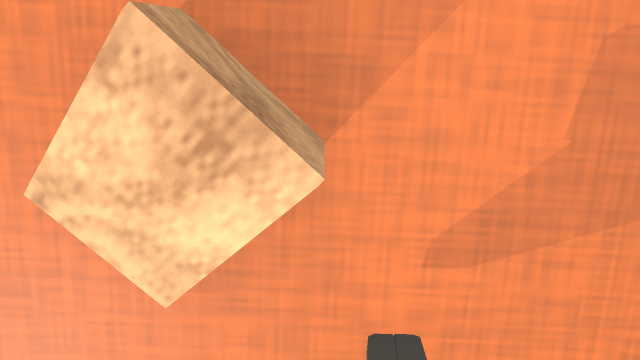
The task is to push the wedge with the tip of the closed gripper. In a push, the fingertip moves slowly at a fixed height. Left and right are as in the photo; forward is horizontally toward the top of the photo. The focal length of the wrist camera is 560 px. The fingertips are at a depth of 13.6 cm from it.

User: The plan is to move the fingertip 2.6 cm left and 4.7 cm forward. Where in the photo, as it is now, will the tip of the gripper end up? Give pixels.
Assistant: (283, 149)

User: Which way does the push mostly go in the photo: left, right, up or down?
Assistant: up

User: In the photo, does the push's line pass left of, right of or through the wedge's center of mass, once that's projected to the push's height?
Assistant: Right of it

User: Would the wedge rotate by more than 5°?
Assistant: Yes

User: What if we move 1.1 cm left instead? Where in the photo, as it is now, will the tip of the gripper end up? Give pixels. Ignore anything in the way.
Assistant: (347, 340)
